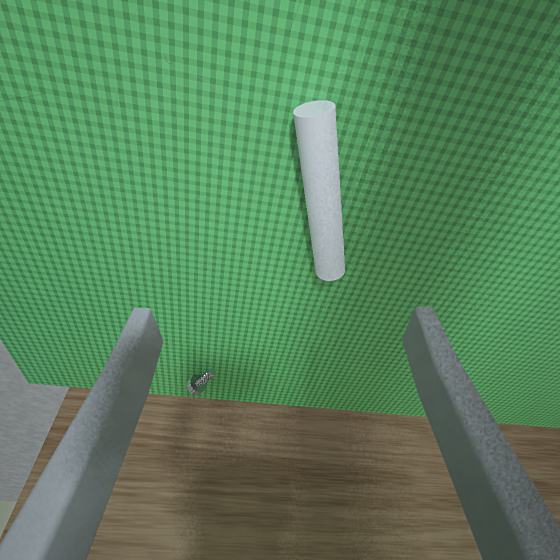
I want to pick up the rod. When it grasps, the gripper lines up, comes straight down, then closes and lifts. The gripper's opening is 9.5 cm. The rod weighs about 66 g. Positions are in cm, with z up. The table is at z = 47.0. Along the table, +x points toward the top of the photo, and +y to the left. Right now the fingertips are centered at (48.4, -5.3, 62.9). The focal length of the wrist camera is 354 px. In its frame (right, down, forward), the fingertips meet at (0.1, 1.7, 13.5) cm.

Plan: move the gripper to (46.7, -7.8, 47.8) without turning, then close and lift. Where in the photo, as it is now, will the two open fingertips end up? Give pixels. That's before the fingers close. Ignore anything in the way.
(249, 172) and (383, 171)

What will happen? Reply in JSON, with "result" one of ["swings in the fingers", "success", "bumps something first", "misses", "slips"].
{"result": "success"}
